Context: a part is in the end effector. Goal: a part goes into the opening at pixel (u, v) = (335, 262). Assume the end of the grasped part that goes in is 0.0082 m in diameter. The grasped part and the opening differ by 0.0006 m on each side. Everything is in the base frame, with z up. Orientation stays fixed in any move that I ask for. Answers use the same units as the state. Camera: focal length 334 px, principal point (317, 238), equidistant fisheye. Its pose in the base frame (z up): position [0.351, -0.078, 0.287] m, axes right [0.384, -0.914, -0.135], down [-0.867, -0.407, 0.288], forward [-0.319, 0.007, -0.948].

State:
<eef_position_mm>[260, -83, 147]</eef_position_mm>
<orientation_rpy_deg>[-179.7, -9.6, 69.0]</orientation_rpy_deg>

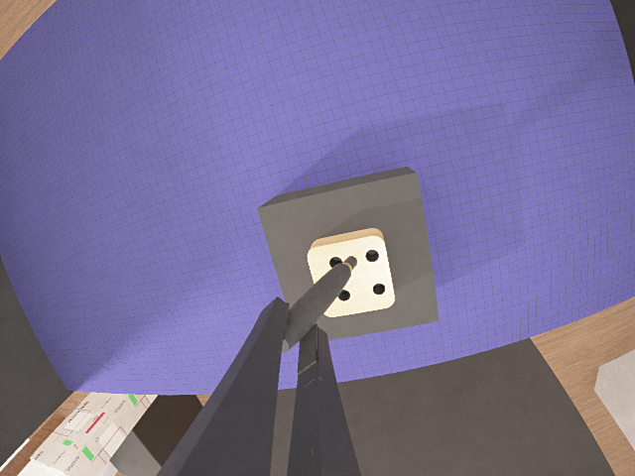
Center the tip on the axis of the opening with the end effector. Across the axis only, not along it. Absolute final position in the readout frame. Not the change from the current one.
[253, -74, 147]
